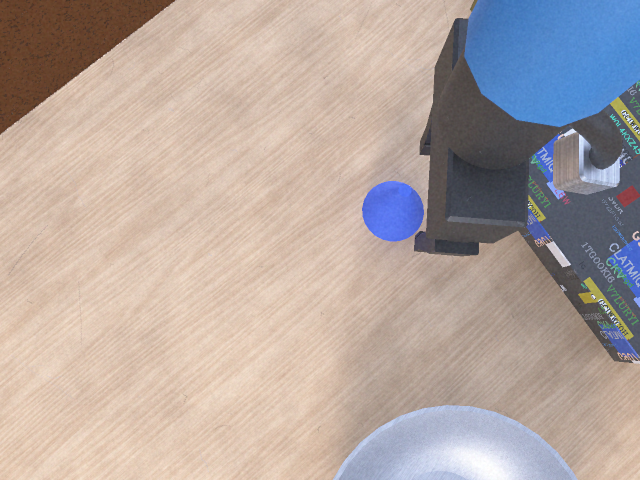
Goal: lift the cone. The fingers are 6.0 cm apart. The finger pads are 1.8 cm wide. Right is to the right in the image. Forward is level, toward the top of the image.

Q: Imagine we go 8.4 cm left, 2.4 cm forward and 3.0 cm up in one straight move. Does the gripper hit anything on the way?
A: No.
